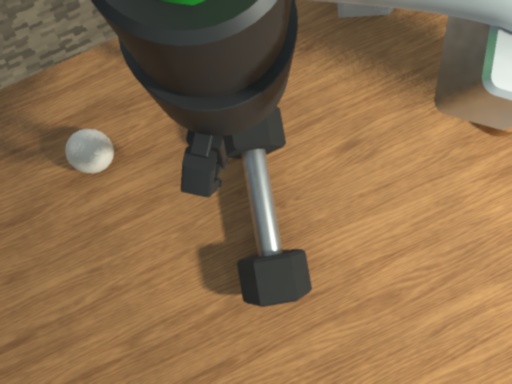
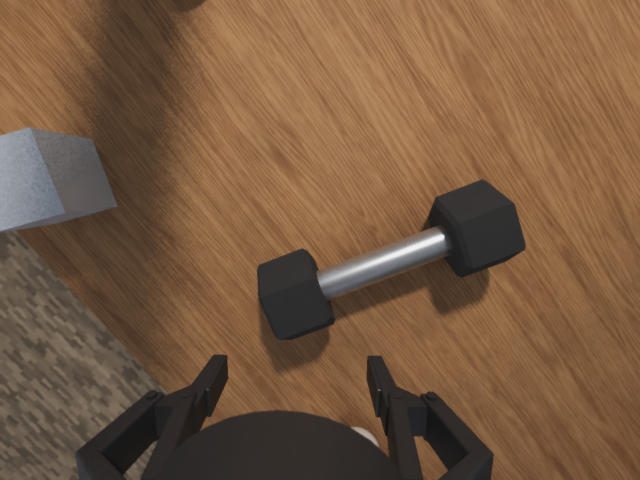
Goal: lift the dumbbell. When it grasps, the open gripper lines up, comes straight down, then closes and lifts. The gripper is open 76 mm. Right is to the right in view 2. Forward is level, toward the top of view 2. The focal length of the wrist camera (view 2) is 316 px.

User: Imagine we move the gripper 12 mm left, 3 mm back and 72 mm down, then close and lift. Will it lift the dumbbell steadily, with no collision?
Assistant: No.

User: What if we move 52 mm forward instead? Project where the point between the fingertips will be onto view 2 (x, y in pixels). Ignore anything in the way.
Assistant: [296, 275]

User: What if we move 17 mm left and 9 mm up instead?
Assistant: [263, 377]
